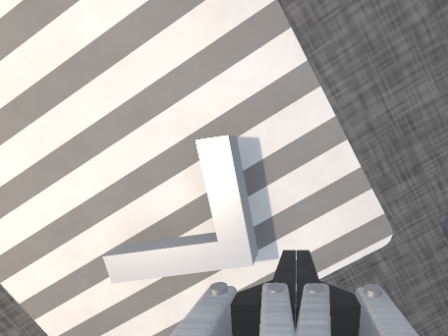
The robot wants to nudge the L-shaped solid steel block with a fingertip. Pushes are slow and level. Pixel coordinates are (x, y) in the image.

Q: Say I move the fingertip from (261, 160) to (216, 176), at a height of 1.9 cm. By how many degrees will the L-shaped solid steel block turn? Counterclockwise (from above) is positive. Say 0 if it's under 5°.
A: 11
